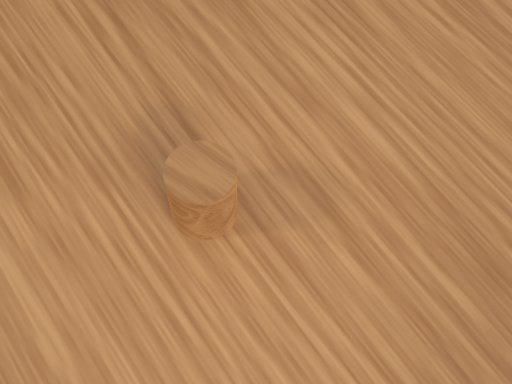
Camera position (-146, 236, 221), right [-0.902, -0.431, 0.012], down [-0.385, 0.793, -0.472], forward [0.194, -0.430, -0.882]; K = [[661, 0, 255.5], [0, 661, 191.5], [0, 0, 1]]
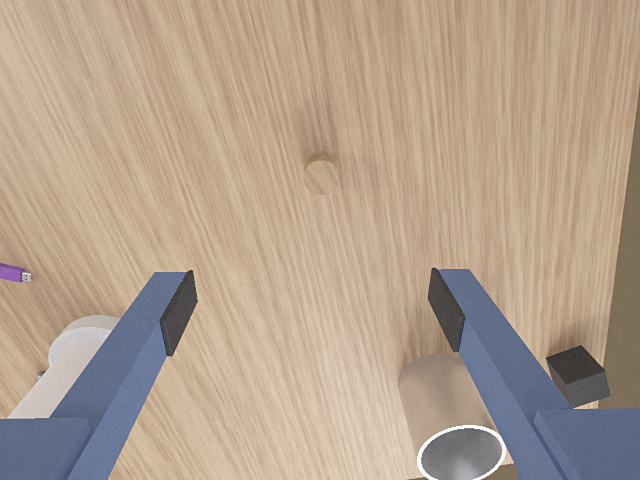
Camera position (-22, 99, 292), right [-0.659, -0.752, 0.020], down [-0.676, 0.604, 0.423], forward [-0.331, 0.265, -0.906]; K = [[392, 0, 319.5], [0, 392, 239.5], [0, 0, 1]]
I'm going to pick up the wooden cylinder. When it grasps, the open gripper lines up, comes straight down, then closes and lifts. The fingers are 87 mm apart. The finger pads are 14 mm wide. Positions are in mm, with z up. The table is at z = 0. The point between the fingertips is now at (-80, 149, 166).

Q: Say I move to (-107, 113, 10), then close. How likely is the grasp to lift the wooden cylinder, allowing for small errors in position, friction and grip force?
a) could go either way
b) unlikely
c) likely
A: b

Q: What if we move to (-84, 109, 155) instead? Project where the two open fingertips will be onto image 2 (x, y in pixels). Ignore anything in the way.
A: (284, 215) and (516, 213)

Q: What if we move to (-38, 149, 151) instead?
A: (120, 193) and (355, 191)

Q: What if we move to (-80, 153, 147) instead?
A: (201, 267) and (409, 264)

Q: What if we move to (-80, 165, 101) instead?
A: (208, 238) and (371, 236)

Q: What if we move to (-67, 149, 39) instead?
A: (232, 170) and (365, 169)

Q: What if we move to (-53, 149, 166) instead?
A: (137, 236) and (385, 234)

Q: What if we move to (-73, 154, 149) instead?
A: (185, 259) and (397, 257)

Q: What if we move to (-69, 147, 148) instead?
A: (191, 241) and (407, 239)
